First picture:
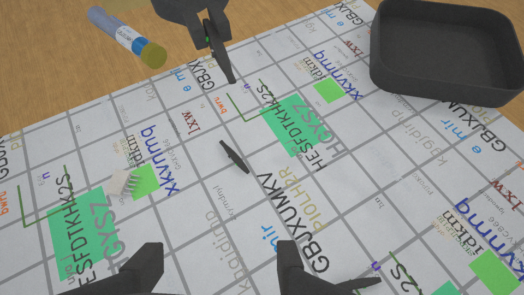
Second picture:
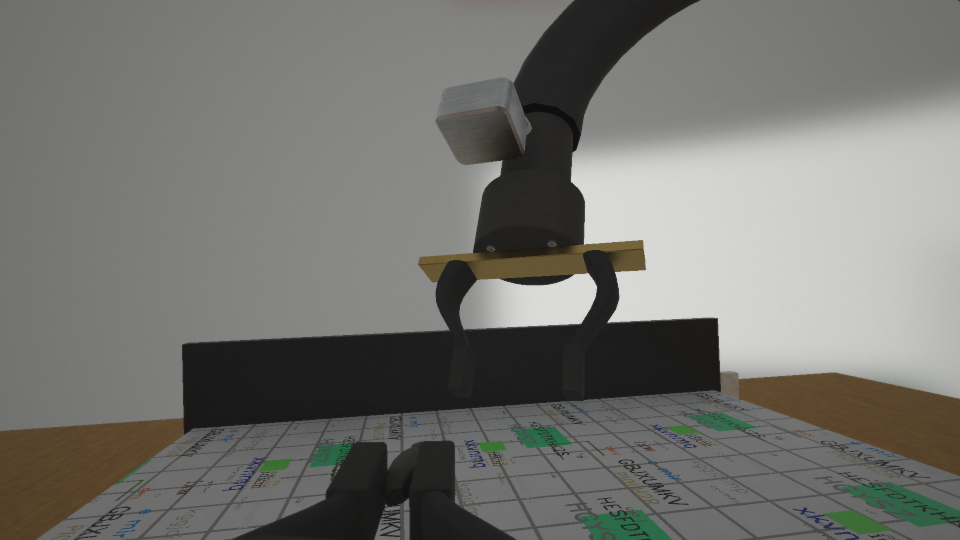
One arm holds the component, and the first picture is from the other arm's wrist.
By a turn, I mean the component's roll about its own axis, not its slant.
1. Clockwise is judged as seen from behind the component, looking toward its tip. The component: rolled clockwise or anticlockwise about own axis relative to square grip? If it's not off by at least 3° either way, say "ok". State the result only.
Anticlockwise

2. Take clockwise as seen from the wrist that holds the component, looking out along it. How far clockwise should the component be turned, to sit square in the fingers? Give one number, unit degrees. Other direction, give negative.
+17

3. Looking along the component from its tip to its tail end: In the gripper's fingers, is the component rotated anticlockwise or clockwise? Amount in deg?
Clockwise, 17°

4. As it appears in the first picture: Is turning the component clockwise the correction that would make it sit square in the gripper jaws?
No
